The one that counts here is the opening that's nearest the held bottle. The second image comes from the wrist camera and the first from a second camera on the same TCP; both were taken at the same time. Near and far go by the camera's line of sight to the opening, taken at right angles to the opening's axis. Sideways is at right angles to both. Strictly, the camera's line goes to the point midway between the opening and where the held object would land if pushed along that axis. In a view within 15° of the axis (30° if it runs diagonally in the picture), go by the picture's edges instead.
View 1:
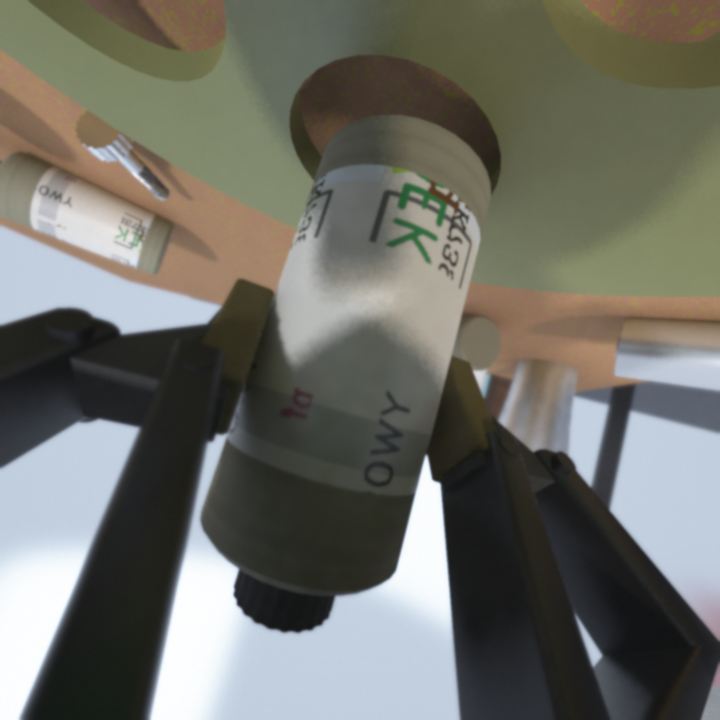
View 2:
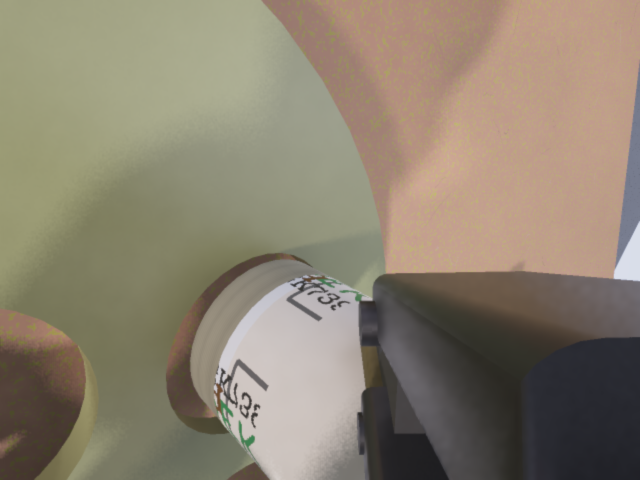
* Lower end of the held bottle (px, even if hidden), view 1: (404, 187)
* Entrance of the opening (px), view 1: (390, 168)
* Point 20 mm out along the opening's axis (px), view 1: (368, 240)
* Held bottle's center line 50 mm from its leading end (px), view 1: (349, 373)
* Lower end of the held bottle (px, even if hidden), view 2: (263, 333)
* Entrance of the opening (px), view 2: (258, 344)
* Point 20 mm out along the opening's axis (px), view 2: (308, 381)
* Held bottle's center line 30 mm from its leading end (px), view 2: (342, 396)
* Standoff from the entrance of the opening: 2.6 mm
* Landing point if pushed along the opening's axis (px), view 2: (257, 329)
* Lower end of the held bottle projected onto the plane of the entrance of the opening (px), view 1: (407, 178)
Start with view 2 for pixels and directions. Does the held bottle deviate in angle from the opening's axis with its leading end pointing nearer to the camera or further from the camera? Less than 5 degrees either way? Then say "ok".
ok
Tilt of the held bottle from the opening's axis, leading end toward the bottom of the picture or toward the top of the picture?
Up
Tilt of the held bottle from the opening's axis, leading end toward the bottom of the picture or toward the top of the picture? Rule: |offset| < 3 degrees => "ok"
ok
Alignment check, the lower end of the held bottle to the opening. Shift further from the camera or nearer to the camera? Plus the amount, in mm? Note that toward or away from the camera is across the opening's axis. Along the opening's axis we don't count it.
Further, 3.9 mm
